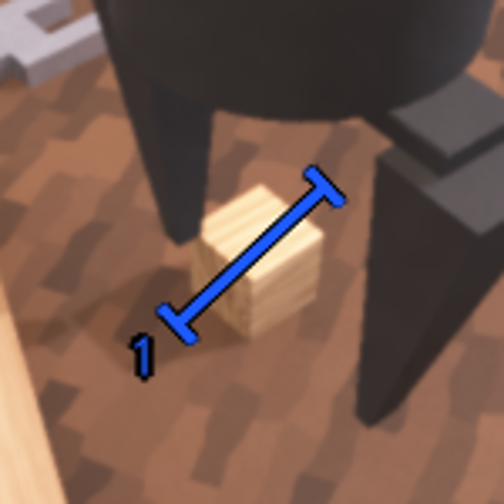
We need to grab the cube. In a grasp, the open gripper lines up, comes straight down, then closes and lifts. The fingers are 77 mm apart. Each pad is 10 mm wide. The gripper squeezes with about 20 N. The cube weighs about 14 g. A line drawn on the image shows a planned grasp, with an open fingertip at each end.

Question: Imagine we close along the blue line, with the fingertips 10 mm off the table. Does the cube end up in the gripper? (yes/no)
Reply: yes
